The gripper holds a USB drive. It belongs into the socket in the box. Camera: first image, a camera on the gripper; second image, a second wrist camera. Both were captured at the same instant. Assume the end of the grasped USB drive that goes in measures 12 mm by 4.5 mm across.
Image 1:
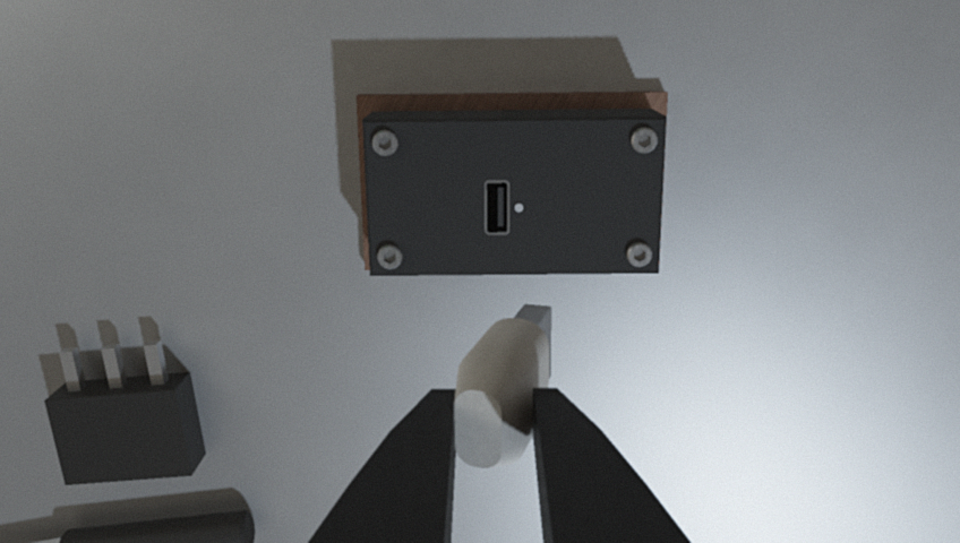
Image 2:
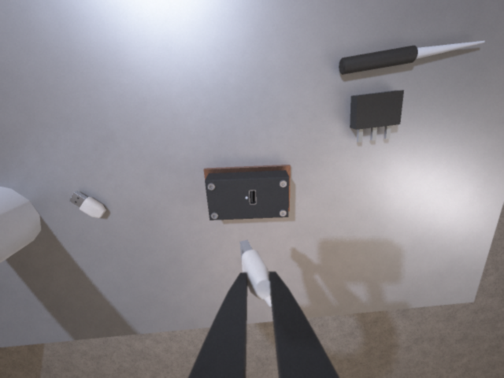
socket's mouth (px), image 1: [497, 207]
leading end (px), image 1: [537, 340]
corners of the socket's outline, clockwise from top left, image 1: [486, 182], [507, 182], [507, 232], [486, 232]
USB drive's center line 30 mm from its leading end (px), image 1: [480, 425]
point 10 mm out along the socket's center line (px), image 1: [497, 216]
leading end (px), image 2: [244, 249]
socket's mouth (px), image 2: [252, 197]
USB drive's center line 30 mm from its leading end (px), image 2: [262, 287]
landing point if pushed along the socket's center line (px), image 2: [246, 193]
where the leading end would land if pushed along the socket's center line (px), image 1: [518, 224]
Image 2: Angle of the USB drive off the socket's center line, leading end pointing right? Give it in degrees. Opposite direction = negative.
-17
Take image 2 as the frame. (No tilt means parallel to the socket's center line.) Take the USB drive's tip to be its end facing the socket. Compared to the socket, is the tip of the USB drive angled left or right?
Left.
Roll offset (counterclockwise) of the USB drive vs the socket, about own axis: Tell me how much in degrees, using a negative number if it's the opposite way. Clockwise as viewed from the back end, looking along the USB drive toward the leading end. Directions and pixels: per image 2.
0
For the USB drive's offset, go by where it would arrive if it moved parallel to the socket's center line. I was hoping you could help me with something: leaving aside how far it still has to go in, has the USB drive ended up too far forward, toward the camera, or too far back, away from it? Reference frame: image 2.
forward
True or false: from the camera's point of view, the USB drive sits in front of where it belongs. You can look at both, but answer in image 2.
True
